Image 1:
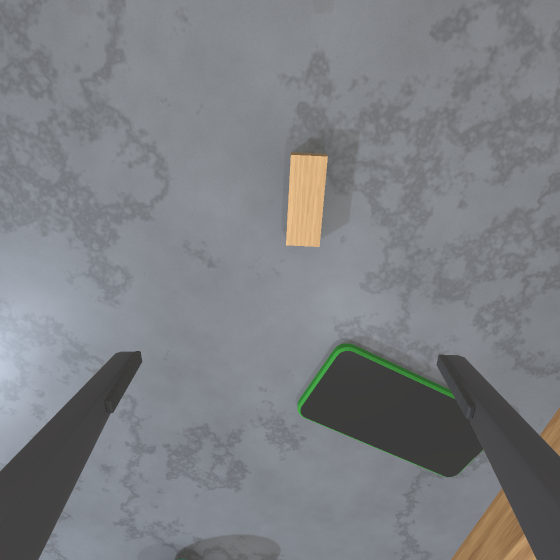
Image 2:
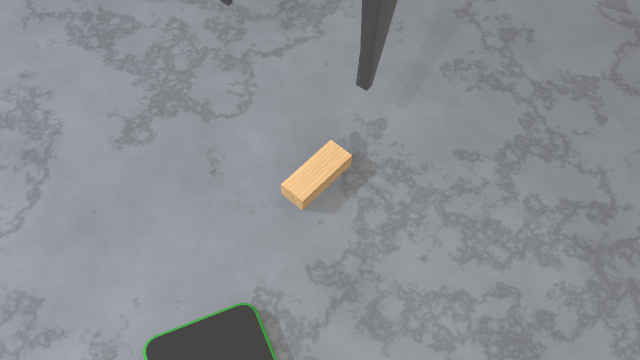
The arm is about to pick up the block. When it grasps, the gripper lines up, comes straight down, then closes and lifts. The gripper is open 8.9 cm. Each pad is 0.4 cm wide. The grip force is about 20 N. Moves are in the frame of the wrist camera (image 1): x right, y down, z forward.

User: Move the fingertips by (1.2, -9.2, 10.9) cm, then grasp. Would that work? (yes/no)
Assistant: yes

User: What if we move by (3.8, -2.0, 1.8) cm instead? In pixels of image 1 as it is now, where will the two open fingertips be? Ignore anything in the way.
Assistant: (269, 287) and (526, 289)

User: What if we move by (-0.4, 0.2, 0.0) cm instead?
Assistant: (127, 363) and (422, 366)
